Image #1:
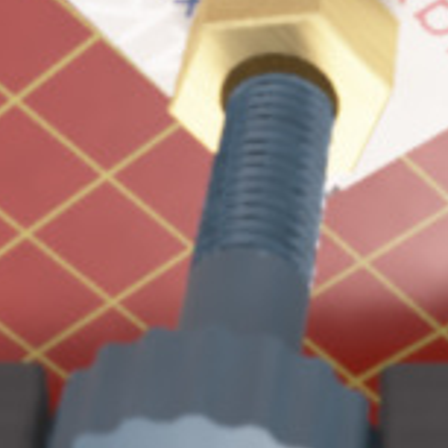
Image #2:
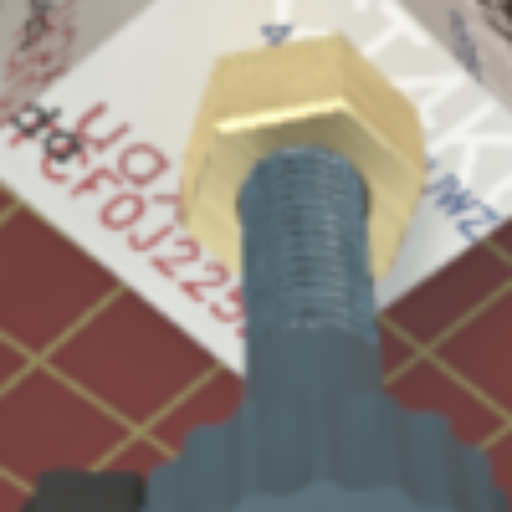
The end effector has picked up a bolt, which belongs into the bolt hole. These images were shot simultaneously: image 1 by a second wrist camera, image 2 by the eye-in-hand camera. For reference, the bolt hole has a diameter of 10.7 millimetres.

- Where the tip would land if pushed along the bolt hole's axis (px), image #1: (280, 114)

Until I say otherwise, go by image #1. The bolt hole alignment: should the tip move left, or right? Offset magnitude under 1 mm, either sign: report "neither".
neither

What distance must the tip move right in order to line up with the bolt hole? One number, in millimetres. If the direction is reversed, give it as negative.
-0.3

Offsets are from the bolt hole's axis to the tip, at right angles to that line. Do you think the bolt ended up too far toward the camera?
No
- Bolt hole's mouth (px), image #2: (304, 205)
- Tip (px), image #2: (302, 194)
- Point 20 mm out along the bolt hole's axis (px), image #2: (310, 365)

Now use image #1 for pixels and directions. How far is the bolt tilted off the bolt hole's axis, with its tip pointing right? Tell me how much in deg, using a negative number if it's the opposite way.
1

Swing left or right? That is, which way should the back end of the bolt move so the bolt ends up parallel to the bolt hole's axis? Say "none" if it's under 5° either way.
none
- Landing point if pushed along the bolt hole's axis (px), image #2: (302, 192)
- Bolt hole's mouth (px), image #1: (279, 102)
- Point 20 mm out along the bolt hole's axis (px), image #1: (253, 257)
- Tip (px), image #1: (280, 115)
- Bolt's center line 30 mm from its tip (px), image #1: (235, 361)
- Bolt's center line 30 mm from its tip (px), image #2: (317, 446)
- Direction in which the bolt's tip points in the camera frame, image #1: [0.11, -0.62, 0.78]
